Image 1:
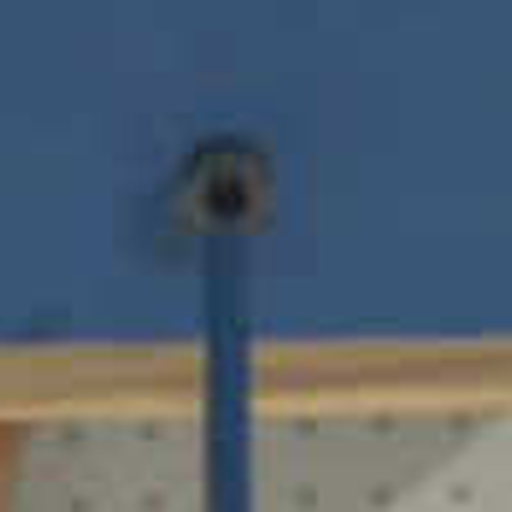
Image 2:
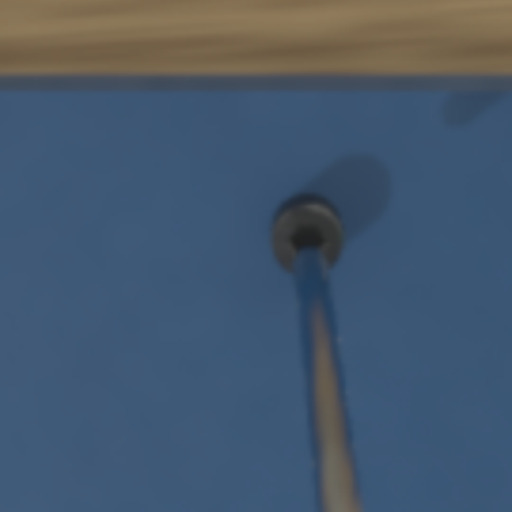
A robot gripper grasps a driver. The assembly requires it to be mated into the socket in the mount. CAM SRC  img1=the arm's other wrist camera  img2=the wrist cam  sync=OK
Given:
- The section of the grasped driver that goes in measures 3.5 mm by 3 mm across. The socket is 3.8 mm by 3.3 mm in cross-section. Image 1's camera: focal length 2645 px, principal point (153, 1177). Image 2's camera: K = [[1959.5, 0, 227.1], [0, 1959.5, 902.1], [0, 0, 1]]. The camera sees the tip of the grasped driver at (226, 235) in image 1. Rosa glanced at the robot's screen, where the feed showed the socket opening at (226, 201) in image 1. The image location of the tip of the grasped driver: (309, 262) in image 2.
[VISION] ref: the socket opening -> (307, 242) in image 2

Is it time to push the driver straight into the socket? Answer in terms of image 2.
Yes. It's lined up and straight, so push it straight in.
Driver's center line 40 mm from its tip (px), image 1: (227, 470)
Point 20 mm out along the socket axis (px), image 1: (227, 304)
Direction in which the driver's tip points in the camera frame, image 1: [0.02, -0.66, 0.75]
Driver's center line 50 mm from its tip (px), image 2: (333, 460)
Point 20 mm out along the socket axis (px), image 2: (314, 306)
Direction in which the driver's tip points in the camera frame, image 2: [0.00, -0.58, 0.82]
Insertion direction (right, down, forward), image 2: [0.00, -0.58, 0.82]
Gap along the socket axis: 6.9 mm
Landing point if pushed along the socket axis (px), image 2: (307, 241)
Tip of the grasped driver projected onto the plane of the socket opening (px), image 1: (226, 202)
